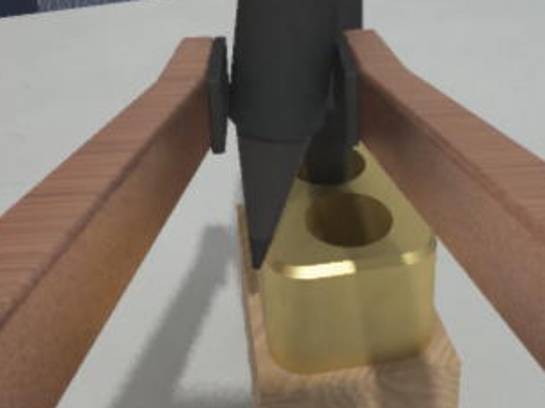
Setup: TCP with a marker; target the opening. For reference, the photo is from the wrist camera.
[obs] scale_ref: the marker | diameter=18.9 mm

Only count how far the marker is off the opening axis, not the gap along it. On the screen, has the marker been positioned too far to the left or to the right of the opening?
It has been positioned too far to the left.
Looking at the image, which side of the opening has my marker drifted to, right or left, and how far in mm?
Left, 21 mm
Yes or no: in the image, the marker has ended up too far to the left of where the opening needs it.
Yes
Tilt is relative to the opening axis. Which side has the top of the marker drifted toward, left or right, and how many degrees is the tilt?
Right, 8°
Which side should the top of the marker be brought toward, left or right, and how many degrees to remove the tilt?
Left, 8°
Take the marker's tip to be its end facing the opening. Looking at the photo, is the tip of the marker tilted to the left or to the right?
To the left.
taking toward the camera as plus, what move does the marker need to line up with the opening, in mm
-16 mm
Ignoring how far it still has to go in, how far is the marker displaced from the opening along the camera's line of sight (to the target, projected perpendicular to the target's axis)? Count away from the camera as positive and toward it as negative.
-16 mm
